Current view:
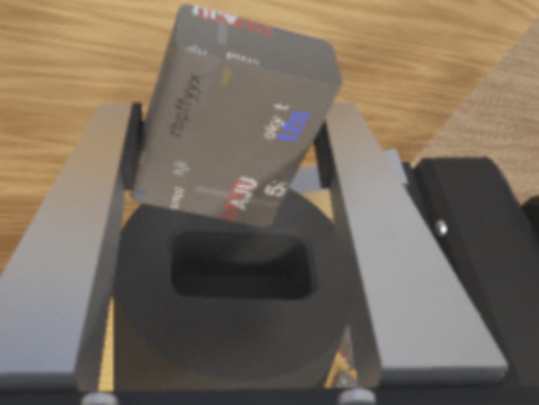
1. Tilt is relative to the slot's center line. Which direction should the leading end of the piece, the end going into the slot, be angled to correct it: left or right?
right

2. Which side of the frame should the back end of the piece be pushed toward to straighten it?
Left

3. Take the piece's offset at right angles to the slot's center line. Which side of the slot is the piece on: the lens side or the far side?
the lens side

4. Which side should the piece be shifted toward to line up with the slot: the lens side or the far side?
the far side

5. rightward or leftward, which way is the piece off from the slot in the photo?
leftward

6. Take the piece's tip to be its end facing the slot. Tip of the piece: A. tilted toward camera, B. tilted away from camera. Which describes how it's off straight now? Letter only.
A
